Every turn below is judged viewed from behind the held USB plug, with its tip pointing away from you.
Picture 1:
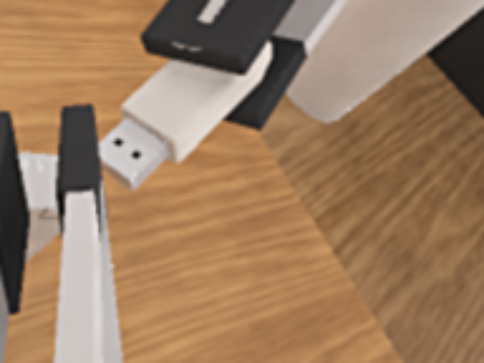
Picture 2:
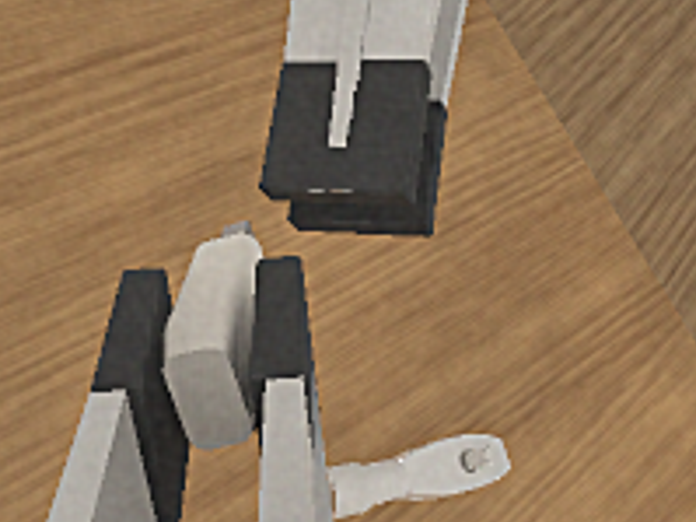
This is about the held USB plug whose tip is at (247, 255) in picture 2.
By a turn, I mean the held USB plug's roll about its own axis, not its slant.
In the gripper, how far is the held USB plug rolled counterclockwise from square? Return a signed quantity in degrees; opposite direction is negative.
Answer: 11
